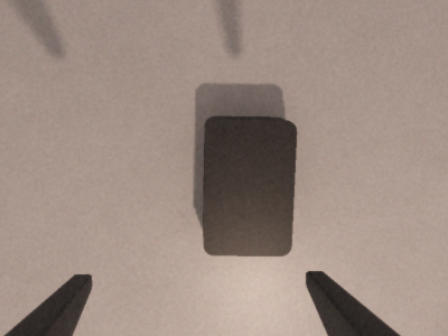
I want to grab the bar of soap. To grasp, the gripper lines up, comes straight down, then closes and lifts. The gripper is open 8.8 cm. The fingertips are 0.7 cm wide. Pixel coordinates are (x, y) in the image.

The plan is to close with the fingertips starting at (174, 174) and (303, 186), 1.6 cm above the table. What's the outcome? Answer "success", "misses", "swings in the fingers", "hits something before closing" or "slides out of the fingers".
success
